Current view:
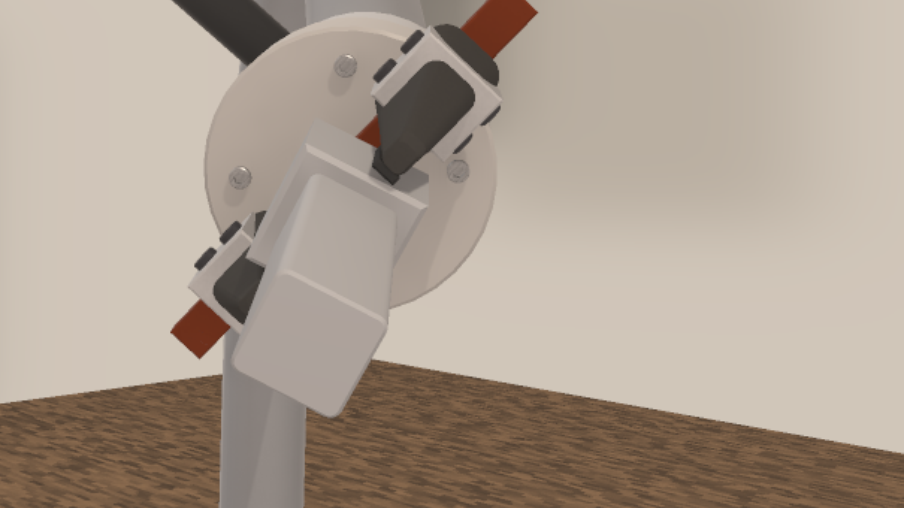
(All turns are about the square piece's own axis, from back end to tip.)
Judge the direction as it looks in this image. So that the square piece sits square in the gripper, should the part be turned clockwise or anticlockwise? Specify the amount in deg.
16° clockwise

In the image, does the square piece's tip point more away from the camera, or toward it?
Toward

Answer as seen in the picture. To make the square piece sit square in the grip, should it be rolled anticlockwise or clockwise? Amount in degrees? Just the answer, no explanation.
16° clockwise
